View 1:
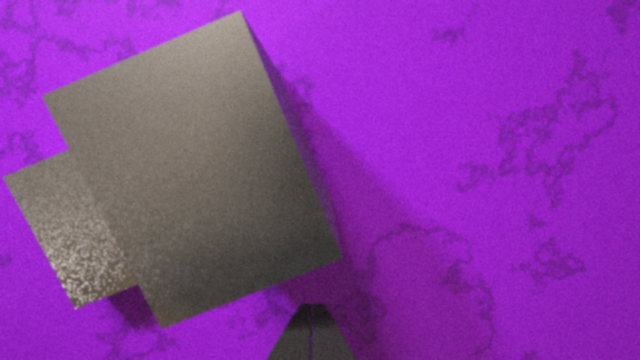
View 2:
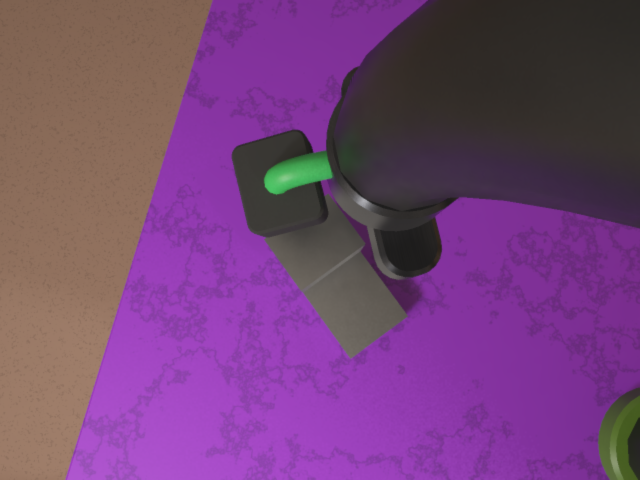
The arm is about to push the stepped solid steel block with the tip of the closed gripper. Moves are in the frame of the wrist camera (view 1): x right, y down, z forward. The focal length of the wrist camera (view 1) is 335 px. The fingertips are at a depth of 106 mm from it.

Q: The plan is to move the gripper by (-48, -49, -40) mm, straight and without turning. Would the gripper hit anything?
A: Yes

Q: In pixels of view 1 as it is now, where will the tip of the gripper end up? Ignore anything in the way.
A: (63, 165)

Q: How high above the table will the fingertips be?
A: 68 mm
